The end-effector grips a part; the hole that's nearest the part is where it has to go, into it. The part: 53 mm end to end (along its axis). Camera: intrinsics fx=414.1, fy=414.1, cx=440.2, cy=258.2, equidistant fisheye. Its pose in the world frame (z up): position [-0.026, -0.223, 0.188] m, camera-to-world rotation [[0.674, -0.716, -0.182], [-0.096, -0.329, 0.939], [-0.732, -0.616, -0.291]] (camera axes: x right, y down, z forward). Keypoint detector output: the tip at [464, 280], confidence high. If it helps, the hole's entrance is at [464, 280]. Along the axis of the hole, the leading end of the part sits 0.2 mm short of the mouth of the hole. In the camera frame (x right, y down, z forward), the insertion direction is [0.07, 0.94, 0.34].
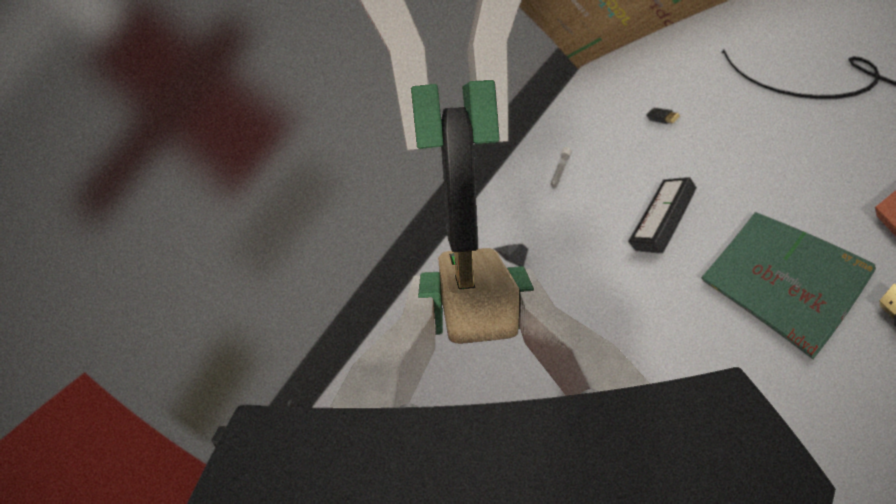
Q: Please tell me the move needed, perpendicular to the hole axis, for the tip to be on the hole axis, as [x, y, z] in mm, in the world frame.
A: [0.1, 0.1, -0.1]
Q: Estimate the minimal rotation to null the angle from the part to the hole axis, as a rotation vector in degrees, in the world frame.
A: [0, 0, 0]
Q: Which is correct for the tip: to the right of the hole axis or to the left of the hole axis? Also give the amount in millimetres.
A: 0 mm
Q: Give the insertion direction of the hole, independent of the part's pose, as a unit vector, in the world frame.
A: [-0.69, 0.00, -0.73]
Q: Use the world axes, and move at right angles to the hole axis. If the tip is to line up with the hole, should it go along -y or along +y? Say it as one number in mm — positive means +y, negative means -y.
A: 0
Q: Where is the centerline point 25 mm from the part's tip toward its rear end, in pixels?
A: [460, 202]
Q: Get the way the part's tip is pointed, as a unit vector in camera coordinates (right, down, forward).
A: [0.07, 0.94, 0.34]
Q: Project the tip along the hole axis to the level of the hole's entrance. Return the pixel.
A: [464, 281]
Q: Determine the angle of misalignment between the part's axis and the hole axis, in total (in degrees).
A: 0°
